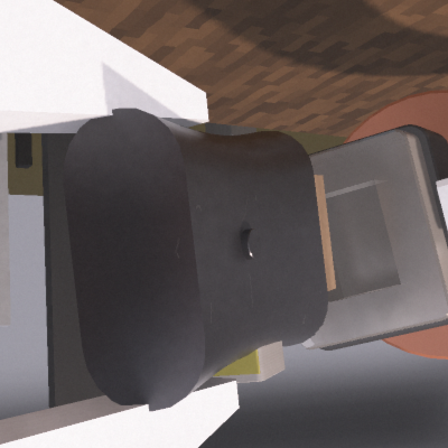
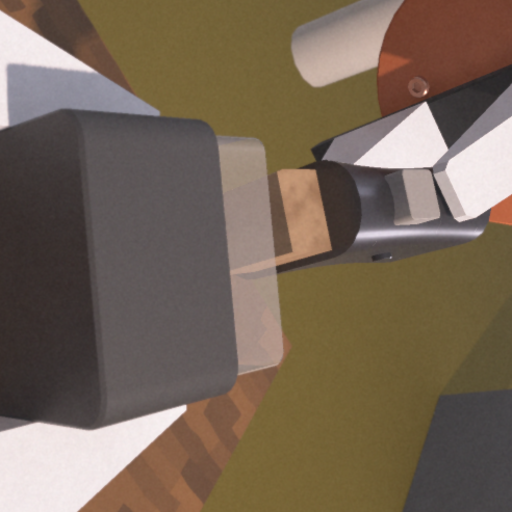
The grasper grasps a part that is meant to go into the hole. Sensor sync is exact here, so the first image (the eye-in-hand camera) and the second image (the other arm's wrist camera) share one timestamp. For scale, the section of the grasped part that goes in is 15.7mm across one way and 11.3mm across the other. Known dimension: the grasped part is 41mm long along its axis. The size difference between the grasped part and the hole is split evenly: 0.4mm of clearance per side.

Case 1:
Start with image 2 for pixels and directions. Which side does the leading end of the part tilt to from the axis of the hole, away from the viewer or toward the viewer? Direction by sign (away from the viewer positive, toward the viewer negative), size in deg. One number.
1
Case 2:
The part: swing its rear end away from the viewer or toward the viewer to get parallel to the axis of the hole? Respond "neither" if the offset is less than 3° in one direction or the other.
neither
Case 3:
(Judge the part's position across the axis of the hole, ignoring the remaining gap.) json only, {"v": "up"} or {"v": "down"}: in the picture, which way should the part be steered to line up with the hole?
{"v": "down"}
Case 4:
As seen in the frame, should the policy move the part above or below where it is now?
Below
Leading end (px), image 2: (246, 224)
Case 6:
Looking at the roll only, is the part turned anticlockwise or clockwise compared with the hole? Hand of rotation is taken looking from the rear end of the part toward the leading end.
Clockwise
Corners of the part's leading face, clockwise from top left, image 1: (253, 187), (323, 178), (335, 284), (265, 291)
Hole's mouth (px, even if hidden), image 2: (189, 258)
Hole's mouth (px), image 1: (351, 241)
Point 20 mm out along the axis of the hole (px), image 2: (299, 248)
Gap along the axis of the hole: 13 mm
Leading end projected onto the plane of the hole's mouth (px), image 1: (325, 232)
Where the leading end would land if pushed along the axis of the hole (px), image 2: (173, 228)
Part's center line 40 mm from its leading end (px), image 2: (415, 215)
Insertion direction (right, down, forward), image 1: [0.32, -0.01, 0.95]
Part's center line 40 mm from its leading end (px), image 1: (135, 259)
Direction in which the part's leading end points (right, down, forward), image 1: [0.32, -0.03, 0.95]
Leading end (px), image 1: (294, 235)
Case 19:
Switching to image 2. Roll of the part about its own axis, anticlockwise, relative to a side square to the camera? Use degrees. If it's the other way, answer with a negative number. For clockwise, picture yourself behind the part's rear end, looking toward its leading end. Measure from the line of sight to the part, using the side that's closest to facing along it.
-11
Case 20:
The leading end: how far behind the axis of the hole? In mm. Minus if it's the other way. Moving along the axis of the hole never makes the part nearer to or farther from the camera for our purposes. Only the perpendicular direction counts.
2
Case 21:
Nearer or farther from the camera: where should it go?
nearer
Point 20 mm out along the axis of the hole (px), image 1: (302, 248)
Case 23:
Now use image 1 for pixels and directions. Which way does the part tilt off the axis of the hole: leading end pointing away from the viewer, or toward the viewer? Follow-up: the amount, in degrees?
0°
